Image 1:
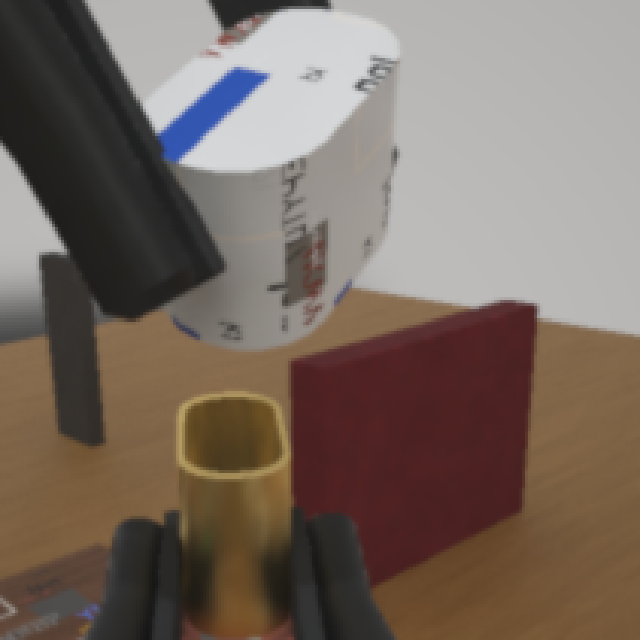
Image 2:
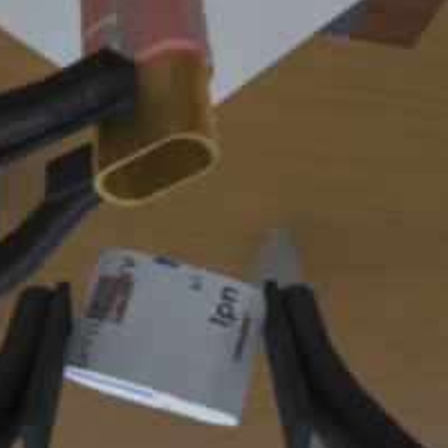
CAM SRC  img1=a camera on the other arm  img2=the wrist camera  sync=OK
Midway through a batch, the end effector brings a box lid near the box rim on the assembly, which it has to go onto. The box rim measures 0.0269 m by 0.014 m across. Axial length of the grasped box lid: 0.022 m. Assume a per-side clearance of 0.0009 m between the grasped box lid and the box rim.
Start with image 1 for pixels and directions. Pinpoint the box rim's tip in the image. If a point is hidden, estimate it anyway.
(231, 431)
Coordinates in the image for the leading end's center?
(278, 259)
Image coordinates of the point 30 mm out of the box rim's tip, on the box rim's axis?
(225, 195)
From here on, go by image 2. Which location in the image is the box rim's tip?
(156, 171)
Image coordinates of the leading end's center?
(183, 280)
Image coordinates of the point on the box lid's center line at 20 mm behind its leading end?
(151, 383)
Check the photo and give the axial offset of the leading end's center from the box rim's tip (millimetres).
22.3 mm
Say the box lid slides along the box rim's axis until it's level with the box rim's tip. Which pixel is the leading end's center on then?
(172, 185)
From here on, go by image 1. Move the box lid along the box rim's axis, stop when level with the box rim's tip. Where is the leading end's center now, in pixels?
(279, 430)
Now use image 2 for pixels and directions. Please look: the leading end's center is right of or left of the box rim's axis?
right
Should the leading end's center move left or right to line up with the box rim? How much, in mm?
left, 3.0 mm
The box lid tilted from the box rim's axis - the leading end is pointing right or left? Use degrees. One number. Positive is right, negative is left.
22
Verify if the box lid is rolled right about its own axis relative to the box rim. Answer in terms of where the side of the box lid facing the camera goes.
yes
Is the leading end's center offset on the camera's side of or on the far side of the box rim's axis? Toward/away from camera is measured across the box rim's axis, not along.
far side
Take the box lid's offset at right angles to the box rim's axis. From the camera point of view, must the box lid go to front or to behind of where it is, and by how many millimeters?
To front, 5.4 mm
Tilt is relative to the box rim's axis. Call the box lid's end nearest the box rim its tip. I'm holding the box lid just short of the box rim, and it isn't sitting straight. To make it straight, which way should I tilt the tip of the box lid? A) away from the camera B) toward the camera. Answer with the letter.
A
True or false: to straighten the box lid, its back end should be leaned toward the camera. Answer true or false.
true
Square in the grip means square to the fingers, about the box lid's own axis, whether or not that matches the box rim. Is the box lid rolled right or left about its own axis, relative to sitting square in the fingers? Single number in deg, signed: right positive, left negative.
-1
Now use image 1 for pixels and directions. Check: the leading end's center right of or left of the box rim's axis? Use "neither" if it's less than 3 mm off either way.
right
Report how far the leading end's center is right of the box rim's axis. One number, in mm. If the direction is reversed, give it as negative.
6.1
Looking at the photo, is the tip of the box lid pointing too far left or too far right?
It's pointing too far right.
